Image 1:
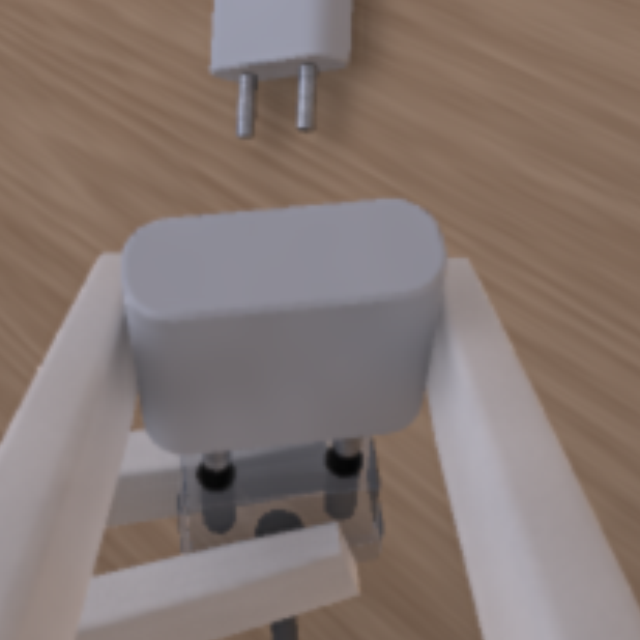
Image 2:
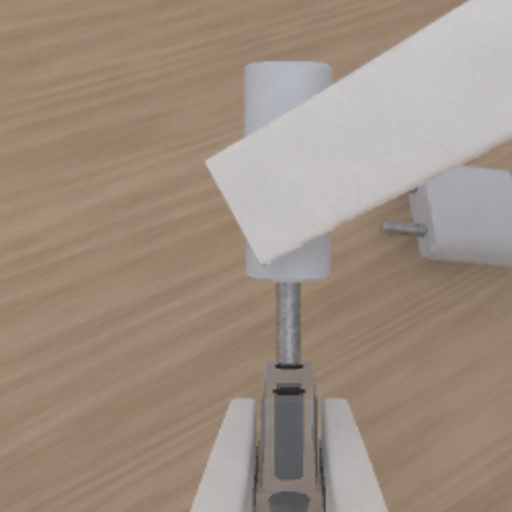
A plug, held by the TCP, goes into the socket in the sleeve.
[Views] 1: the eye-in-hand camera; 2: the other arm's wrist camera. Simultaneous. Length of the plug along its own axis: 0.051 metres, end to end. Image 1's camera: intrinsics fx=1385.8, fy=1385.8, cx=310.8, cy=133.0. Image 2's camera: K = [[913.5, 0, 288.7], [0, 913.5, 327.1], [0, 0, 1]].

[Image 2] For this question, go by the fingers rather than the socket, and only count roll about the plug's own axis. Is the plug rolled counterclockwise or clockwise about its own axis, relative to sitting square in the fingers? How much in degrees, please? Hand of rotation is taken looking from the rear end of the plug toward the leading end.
counterclockwise, 7 degrees

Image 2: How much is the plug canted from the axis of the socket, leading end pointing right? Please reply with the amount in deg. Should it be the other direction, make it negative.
0
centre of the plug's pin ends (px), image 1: (282,450)
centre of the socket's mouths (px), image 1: (280,466)
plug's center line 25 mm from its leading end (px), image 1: (283,364)
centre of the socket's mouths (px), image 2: (289,378)
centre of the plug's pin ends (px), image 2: (288,351)
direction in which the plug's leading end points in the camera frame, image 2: [0.00, 0.98, 0.19]
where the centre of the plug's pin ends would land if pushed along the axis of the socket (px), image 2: (288,377)
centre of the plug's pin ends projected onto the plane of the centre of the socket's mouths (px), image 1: (282,465)

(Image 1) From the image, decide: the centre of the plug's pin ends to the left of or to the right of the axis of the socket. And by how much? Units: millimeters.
right, 0.3 mm
